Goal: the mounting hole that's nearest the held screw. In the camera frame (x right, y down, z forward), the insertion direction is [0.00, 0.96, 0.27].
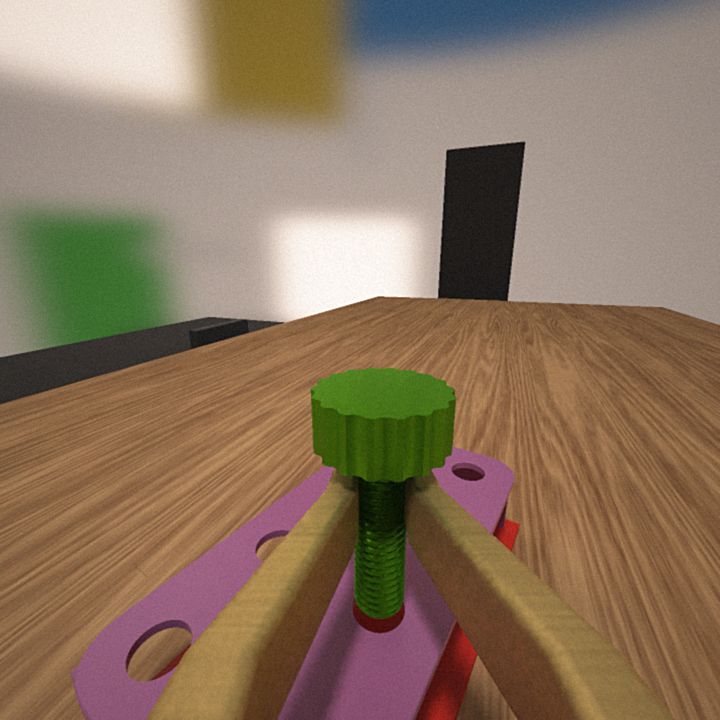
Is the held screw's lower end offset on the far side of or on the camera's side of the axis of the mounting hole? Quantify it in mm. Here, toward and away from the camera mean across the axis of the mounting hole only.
0.1 mm to the far side
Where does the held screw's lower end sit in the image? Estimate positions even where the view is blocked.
[379, 596]
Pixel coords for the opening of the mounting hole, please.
[378, 606]
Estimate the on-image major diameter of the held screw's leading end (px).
45
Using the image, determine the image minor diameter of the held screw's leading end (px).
40
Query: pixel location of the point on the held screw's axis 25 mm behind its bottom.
[380, 532]
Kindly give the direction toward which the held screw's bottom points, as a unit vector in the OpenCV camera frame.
[0.00, 0.96, 0.27]
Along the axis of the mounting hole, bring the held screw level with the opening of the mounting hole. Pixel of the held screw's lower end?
[379, 606]
